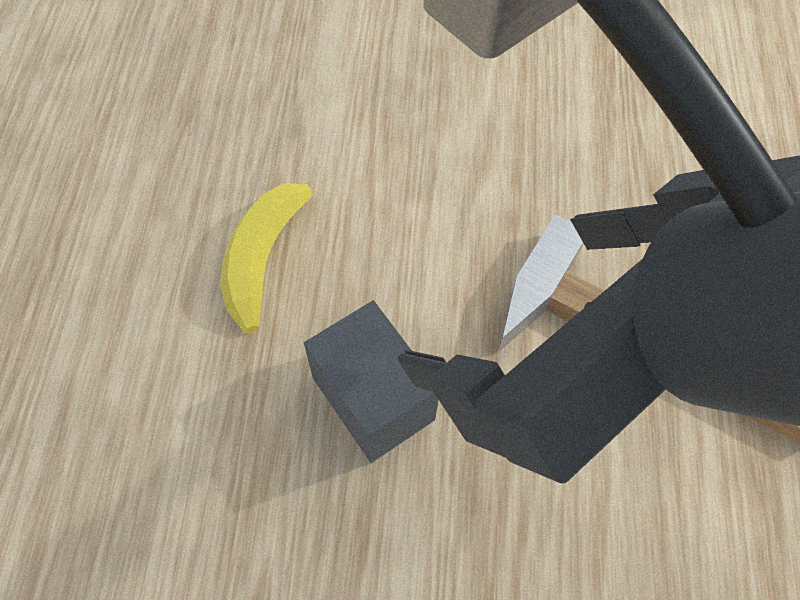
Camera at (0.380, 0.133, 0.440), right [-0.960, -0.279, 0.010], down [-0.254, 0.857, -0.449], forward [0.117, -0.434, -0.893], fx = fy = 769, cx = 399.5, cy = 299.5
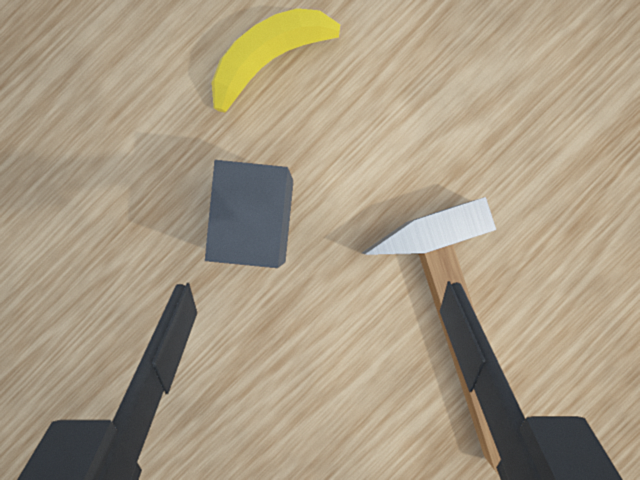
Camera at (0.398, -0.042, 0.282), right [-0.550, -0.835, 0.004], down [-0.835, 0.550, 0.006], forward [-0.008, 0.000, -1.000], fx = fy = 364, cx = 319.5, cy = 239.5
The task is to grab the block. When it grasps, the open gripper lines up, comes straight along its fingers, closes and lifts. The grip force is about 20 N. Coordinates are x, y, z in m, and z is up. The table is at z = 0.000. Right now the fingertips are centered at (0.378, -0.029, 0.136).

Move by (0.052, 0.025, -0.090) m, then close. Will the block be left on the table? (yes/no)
no
